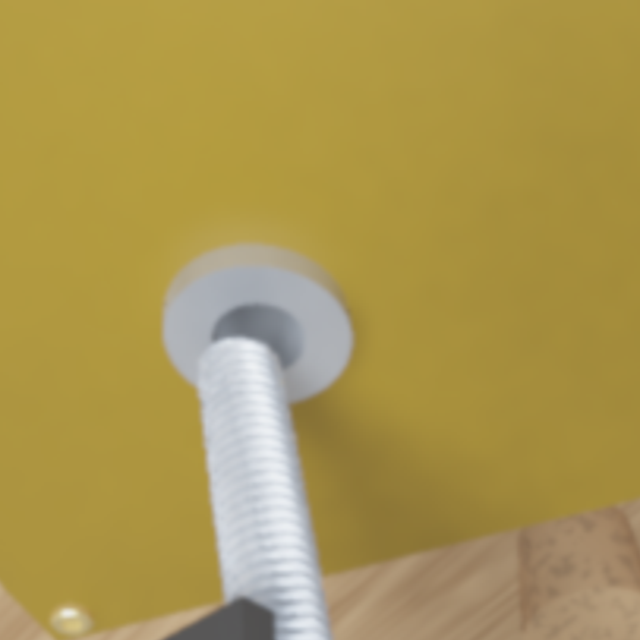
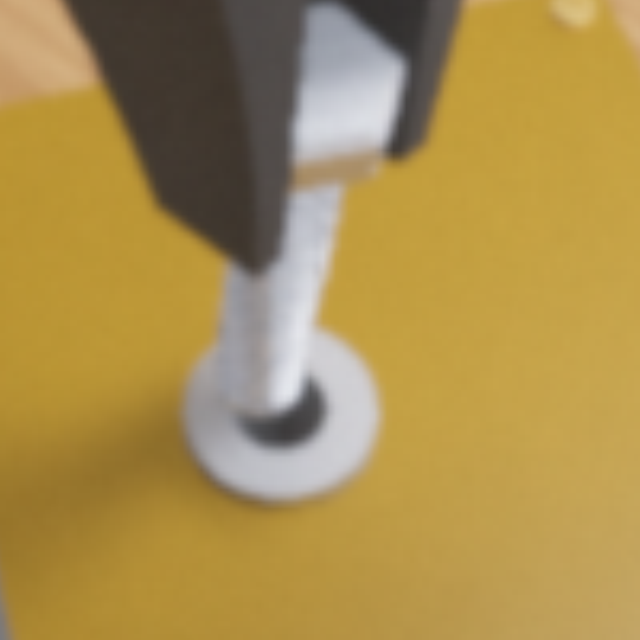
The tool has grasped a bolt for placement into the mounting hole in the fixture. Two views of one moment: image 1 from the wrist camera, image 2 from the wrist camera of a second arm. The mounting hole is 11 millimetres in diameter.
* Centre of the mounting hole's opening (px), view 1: [259, 339]
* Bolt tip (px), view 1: [239, 369]
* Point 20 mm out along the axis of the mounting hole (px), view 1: [263, 462]
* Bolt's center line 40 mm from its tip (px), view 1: [277, 614]
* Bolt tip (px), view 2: [255, 376]
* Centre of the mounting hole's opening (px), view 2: [279, 407]
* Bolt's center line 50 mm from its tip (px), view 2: [295, 153]
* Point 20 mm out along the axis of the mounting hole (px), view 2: [280, 313]
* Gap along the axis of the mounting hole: 2 mm
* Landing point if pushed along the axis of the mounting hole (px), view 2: [255, 385]
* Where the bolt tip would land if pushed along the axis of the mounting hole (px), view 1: [239, 358]
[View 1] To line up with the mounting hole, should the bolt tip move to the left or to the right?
Right
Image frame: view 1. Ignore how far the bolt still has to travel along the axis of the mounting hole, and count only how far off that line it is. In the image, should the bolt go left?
No
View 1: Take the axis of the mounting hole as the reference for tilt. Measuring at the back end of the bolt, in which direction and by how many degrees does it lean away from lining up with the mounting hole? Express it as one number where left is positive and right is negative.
-5°
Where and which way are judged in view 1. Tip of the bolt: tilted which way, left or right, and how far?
5° to the left
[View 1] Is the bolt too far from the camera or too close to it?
Too far from the camera, by 3 mm.
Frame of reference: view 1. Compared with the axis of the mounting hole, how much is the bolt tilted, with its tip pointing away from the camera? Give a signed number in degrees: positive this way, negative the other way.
5
